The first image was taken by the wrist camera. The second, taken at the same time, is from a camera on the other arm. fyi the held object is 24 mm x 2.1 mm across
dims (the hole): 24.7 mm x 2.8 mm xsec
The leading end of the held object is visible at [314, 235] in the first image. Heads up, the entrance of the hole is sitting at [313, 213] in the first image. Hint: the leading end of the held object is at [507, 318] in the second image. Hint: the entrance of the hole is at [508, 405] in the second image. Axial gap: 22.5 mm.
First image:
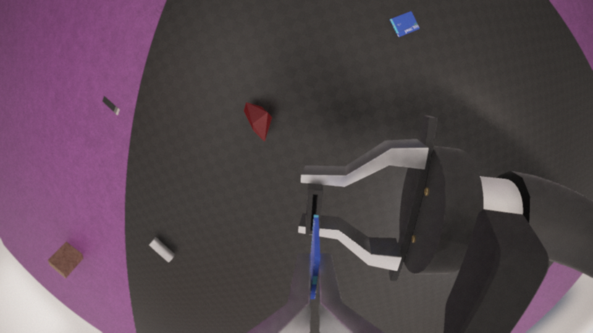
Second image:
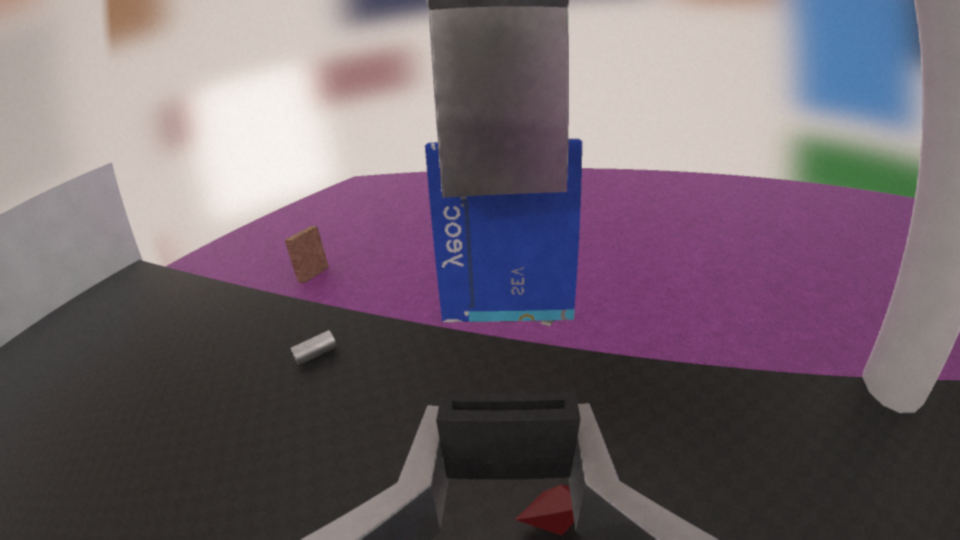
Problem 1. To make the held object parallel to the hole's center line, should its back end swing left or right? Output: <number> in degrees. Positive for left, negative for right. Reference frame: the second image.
0
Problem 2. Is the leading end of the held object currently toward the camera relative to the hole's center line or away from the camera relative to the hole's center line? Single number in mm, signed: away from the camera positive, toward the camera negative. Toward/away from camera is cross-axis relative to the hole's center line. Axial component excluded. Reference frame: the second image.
-0.1
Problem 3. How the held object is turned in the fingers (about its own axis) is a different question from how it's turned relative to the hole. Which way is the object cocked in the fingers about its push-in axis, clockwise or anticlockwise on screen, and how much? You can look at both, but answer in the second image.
clockwise, 5°
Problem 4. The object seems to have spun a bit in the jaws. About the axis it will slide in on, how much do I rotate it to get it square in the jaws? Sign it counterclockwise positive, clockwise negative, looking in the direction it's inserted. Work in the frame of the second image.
5°
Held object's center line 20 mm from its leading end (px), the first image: [314, 261]
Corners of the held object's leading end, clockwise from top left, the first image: [313, 214], [318, 214], [314, 253], [310, 253]
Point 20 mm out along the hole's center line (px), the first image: [314, 232]
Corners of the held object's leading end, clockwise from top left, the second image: [443, 316], [572, 314], [573, 320], [442, 322]
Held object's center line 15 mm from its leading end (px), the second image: [506, 242]
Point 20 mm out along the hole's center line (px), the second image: [507, 329]
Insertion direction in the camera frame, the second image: [0.05, 0.90, 0.44]
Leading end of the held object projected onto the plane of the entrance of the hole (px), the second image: [508, 405]
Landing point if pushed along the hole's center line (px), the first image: [314, 213]
